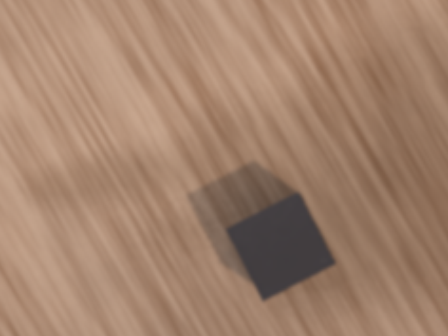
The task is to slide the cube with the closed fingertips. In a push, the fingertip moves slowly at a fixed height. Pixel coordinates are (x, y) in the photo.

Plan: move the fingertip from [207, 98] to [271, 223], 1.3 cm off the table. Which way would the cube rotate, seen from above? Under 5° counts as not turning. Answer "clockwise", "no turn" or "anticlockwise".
no turn
